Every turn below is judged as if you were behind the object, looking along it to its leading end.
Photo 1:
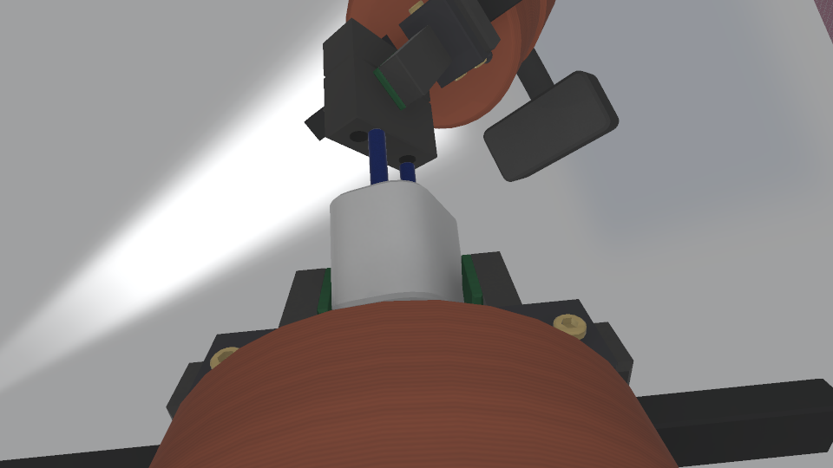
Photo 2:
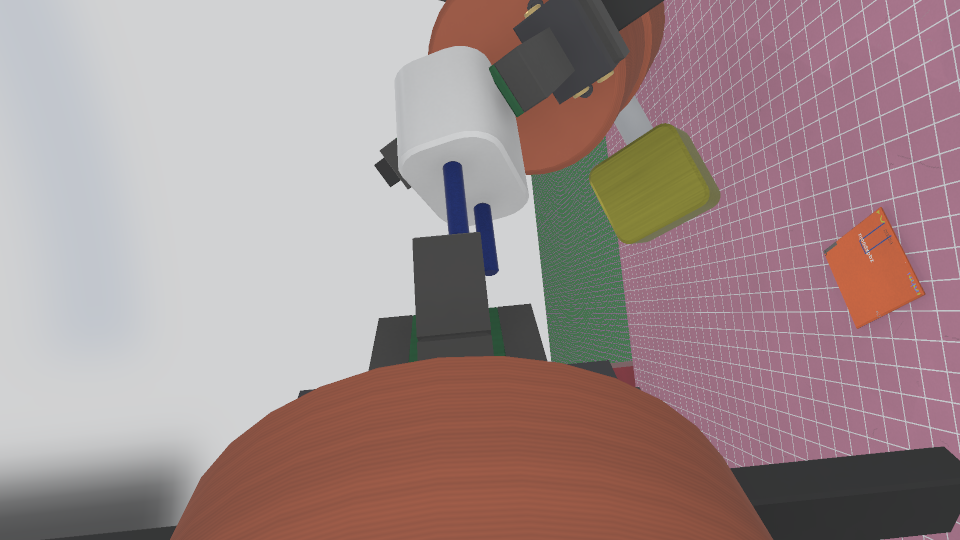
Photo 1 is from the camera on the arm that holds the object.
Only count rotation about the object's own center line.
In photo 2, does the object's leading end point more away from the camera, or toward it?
toward
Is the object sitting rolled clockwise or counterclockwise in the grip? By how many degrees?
21° counterclockwise
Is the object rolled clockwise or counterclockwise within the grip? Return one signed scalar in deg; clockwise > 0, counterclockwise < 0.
-21
